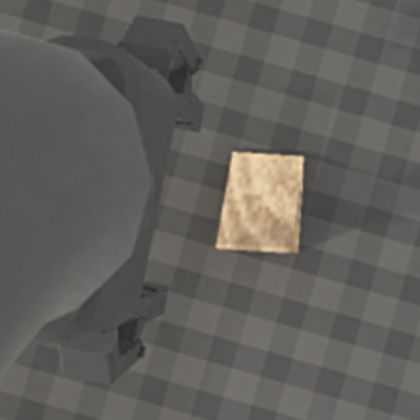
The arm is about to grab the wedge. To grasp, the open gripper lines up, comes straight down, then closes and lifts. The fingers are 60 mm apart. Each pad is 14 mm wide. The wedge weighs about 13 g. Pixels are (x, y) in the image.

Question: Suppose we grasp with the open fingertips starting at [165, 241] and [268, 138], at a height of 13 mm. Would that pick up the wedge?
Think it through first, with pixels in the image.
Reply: Way in: clear.
The fingers overlap it by 6 mm from their tips.
They meet a corner or a slope.
That's too steep for friction to hold.
Answer: No.
